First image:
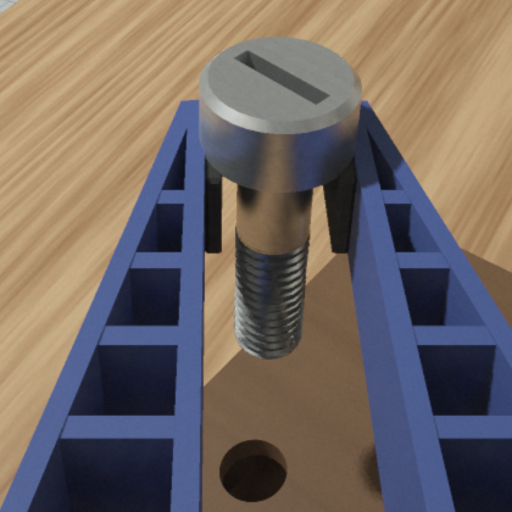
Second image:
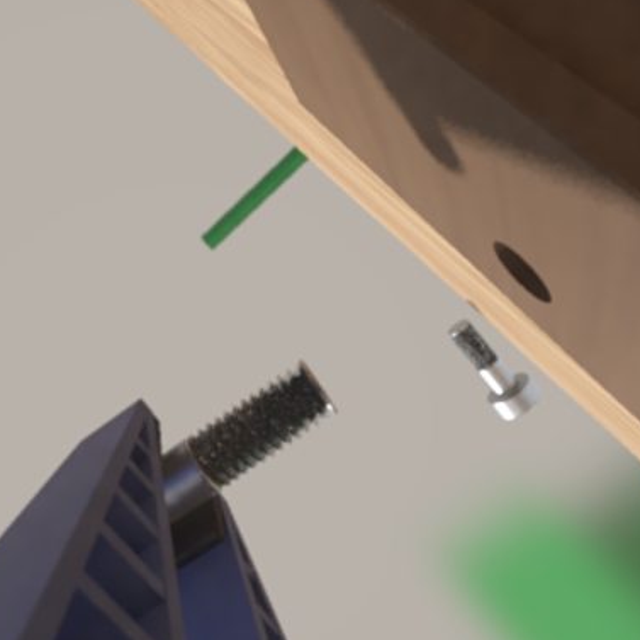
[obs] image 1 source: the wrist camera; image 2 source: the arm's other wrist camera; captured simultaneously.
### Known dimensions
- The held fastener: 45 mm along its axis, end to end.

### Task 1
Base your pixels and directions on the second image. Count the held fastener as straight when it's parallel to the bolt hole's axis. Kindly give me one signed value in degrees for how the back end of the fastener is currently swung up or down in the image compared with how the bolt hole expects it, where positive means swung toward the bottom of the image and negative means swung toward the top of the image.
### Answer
-6°
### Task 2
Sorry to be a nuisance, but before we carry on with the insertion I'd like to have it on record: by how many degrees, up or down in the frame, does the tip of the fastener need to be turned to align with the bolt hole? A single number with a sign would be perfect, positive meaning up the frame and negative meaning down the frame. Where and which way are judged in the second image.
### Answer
+6°
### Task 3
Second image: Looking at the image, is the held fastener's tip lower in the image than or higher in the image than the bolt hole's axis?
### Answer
higher
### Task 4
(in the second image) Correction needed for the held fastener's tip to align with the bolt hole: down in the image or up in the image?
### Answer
down
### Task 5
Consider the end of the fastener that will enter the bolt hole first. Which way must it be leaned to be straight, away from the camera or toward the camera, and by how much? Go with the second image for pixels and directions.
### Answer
Toward the camera, 3°
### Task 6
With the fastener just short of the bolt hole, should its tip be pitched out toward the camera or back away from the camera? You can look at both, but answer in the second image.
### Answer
Out toward the camera
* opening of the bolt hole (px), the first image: (253, 470)
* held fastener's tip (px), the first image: (267, 333)
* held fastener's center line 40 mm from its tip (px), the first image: (278, 113)
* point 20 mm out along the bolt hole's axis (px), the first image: (240, 394)
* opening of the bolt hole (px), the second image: (521, 272)
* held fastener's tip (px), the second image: (320, 385)
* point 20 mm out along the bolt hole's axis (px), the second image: (401, 370)
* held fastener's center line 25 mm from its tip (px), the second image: (183, 478)
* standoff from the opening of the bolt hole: 29.8 mm
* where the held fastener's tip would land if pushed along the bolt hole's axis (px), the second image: (492, 240)
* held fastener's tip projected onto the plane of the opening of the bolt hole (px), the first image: (283, 452)
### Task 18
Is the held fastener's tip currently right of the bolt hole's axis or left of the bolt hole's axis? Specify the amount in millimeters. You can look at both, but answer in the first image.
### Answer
right, 5.3 mm
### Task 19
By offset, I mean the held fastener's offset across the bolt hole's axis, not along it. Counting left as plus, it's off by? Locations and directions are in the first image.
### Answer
-5.3 mm
